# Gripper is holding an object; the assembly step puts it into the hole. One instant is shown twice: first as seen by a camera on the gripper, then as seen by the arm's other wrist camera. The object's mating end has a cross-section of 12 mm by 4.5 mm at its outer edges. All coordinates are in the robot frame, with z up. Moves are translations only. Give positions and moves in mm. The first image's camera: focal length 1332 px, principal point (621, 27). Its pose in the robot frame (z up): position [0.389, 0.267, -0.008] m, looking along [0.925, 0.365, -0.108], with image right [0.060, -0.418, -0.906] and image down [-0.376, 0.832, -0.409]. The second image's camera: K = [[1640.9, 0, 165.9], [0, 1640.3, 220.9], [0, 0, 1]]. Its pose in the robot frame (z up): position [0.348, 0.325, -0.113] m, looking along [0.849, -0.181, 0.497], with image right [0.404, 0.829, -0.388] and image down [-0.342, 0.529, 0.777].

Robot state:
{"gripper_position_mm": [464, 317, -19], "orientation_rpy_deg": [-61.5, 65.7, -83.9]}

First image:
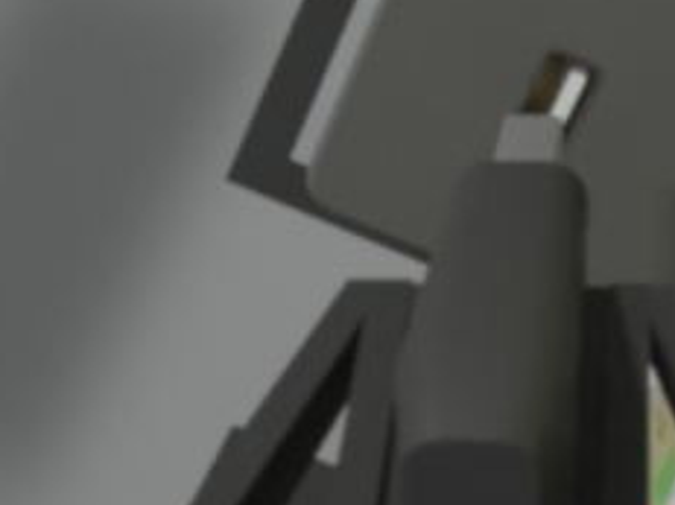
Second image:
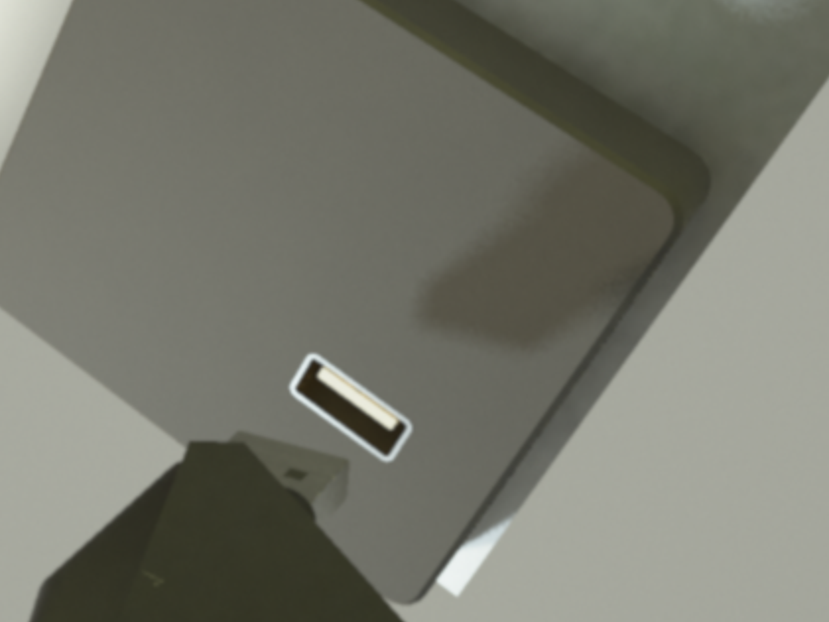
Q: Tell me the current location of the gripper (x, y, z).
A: [464, 317, -19]
